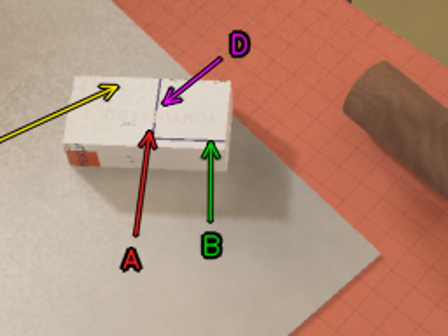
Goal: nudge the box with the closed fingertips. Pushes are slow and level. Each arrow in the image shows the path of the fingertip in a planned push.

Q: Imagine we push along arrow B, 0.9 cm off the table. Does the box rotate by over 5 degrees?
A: Yes
